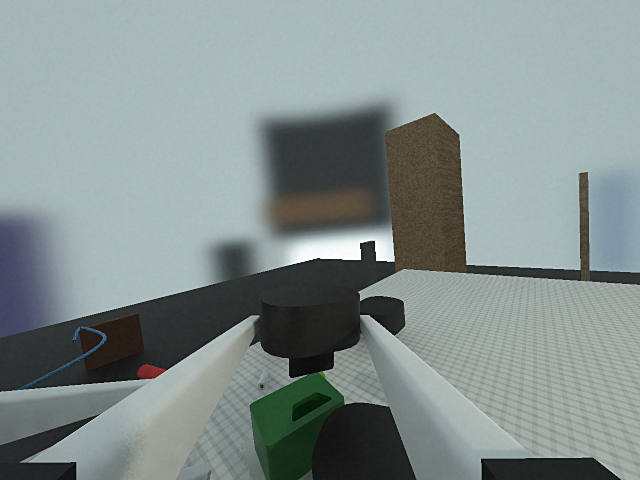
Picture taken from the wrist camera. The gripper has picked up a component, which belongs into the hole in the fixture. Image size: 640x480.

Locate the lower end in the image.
[309, 368]
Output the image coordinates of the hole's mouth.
[309, 403]
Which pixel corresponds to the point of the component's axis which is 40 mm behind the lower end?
[309, 302]
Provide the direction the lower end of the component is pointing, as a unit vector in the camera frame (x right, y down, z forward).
[0.01, 1.00, 0.00]
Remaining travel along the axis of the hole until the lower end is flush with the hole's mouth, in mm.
26 mm
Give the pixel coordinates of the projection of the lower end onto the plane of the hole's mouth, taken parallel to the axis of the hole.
[313, 408]
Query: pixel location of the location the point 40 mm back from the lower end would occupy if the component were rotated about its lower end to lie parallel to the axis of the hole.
[302, 304]
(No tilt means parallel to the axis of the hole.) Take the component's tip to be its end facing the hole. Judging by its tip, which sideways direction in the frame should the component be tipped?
Right
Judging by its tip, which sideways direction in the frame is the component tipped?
Left
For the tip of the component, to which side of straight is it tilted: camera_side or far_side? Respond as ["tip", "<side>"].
["tip", "camera_side"]
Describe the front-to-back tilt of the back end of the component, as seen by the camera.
Leaning away from the camera
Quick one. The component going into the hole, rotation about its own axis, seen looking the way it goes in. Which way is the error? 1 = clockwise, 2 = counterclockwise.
1
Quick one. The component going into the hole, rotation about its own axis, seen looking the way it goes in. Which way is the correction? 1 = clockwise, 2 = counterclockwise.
2
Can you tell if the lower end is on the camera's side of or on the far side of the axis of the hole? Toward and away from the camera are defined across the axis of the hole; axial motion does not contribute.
camera's side
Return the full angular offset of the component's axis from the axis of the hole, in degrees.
7°
